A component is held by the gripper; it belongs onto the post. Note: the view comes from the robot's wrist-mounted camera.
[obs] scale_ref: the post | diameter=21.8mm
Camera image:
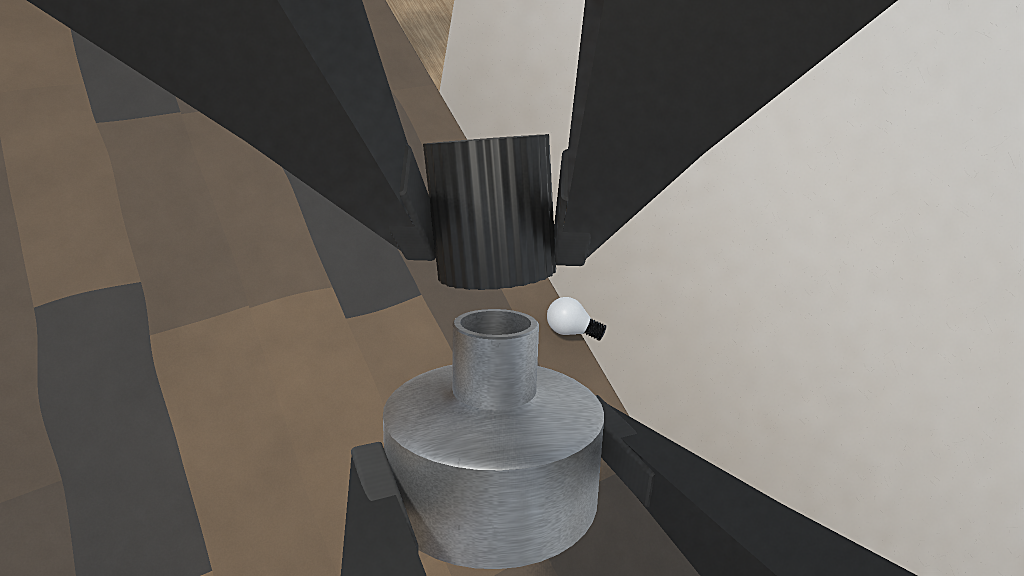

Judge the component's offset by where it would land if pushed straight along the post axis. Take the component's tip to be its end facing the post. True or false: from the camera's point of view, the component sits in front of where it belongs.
True

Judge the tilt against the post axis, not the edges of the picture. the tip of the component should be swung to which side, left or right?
left

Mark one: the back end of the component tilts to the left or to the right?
left

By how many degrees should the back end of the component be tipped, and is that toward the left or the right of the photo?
6°, toward the right.
